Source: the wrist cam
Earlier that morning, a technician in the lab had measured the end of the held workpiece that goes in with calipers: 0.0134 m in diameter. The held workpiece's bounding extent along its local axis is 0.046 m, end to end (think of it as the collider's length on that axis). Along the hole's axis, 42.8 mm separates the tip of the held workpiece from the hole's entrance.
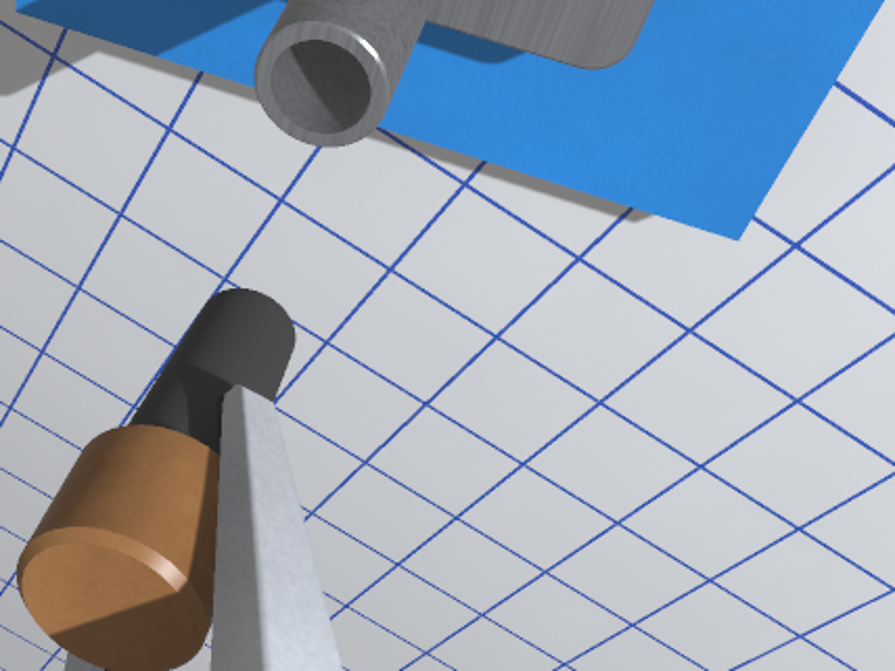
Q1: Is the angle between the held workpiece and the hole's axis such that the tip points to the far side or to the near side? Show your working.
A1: Tip at (247, 331)
30 mm back along its center line: (163, 496)
If it were straight, that would be at (158, 520)
The difference has a component of 22.2 px to the near side
At about 5.84 px/mm, that's 22.2 / 5.84 = 3.8 mm
Its tail end leans asin(3.8 / 30) = 7° that way, so its tip points to the far side
Answer: Far side
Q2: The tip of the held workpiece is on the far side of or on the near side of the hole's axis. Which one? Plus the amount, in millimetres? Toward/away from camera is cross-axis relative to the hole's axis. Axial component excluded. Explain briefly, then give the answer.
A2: Tip at (247, 331), hole at (319, 88)
Gap along the axis ≈ 42.8 mm
Pushed straight in, it lands at (341, 128)
Its miss has a component of 26.2 px to the far side
Scale that way ≈ 6.36 px/mm
Offset = 26.2 / 6.36 = 4.1 mm
Answer: 4.1 mm to the far side
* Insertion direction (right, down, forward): [0.33, -0.73, 0.60]
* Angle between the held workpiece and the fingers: 21 degrees
